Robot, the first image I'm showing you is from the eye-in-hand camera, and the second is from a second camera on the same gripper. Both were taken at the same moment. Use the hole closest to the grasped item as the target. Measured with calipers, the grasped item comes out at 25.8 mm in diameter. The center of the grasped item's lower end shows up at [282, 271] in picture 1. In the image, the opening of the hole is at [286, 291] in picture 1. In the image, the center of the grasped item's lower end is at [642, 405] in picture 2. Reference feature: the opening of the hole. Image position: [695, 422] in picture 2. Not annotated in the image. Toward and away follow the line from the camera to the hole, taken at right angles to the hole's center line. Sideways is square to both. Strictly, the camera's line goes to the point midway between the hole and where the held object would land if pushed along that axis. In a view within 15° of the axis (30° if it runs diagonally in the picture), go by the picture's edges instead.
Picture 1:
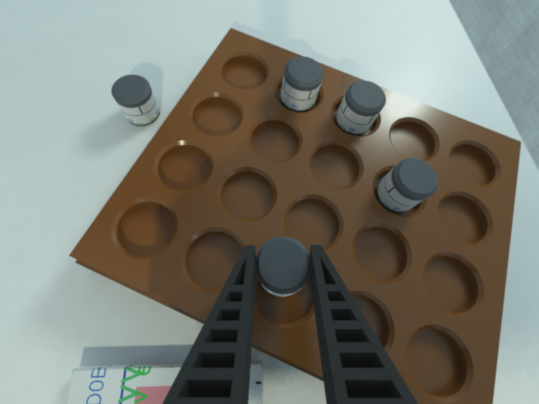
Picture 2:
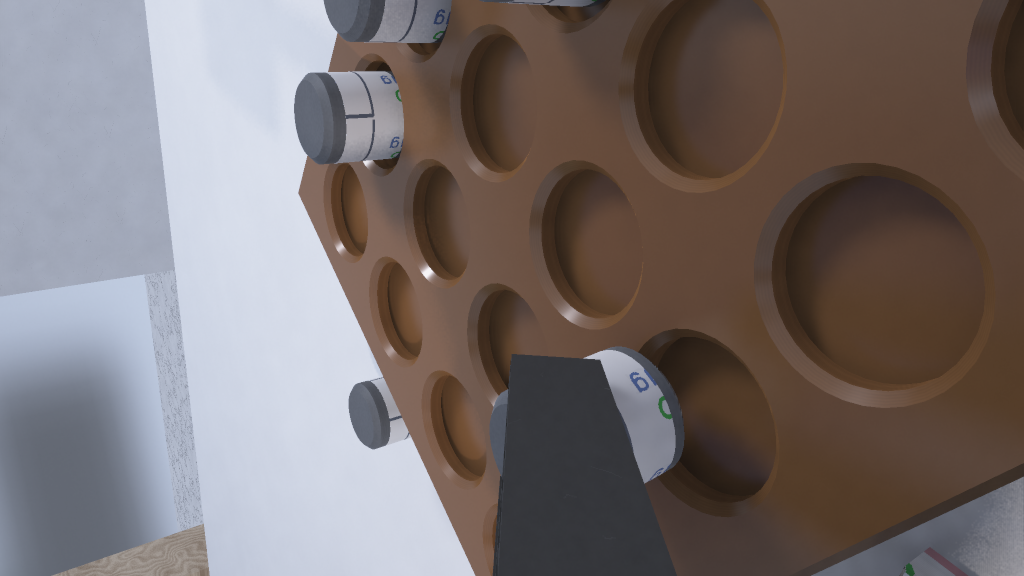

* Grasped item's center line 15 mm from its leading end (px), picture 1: [282, 267]
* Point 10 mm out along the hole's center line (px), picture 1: [288, 290]
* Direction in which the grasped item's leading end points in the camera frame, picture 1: [0.03, 0.36, 0.93]
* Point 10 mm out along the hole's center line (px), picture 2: [658, 438]
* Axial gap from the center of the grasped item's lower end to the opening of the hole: 3.5 mm
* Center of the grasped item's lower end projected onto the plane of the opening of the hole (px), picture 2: [654, 401]
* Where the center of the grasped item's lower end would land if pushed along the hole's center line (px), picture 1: [281, 272]
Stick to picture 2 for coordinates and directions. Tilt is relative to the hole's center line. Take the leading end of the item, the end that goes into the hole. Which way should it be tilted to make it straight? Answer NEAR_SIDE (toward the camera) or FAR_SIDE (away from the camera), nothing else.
FAR_SIDE
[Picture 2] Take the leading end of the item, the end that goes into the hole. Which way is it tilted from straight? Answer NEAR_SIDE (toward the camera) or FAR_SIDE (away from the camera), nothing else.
NEAR_SIDE
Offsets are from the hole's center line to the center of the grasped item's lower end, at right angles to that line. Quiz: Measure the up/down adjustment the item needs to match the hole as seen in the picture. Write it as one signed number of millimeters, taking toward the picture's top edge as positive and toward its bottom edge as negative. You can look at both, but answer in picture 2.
-6.6 mm
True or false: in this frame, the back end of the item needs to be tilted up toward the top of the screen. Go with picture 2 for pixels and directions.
True
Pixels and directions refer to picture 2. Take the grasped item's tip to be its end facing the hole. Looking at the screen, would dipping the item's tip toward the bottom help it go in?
Yes
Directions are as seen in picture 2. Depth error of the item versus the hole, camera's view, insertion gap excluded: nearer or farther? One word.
farther
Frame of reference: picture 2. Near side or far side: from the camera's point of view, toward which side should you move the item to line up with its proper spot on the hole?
Near side
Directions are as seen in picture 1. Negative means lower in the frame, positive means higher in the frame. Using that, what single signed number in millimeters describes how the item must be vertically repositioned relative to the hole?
-10.1 mm
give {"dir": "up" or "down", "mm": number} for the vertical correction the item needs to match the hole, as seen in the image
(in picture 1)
{"dir": "down", "mm": 10.1}
